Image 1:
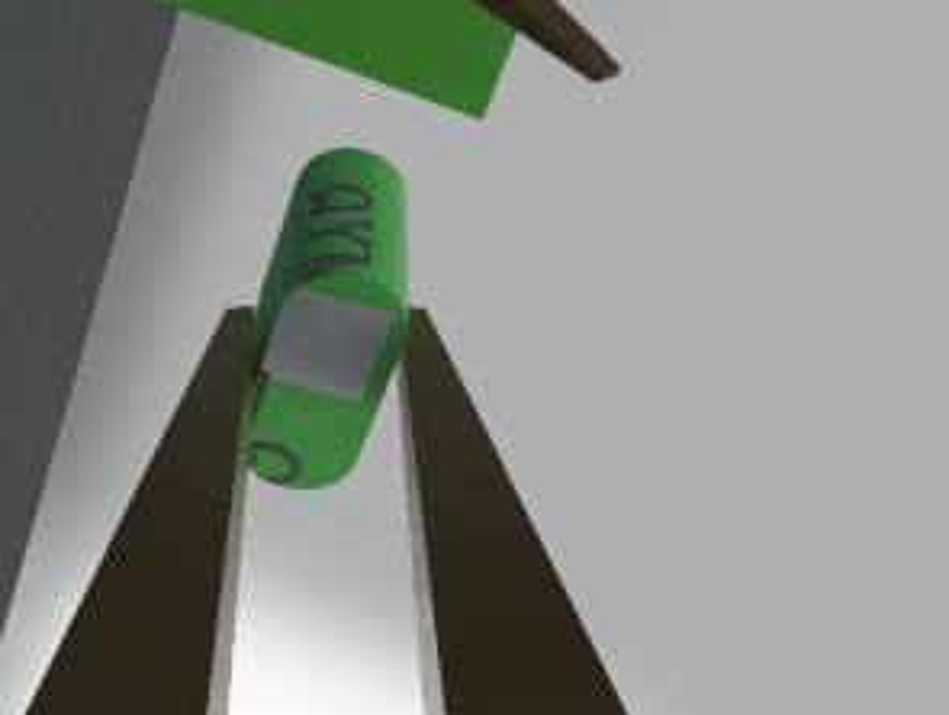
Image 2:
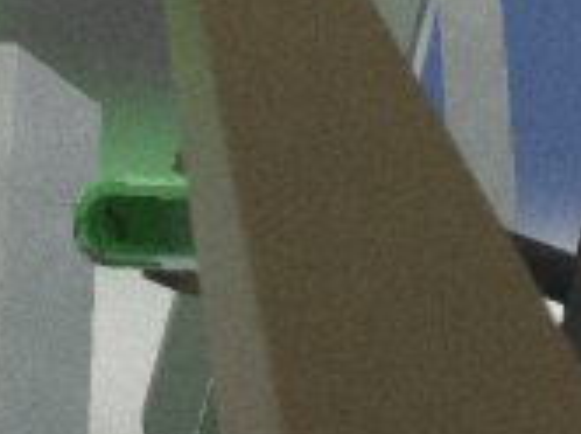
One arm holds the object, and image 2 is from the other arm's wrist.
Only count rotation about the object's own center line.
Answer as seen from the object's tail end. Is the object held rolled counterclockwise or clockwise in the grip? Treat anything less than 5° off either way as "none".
clockwise
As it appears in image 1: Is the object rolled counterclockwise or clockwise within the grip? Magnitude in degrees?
clockwise, 16°
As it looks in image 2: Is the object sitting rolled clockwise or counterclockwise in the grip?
counterclockwise
